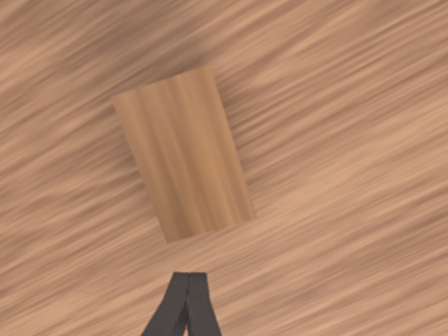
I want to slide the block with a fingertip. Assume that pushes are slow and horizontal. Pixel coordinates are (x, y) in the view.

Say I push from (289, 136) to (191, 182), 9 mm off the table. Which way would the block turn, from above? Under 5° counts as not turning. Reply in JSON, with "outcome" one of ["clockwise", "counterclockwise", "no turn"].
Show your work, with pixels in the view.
In the view, it goes mostly left.
The center of mass is at (190, 150).
The push's line passes below the center of mass.
Pushing left, below the center of mass, turns it clockwise.
Answer: {"outcome": "clockwise"}
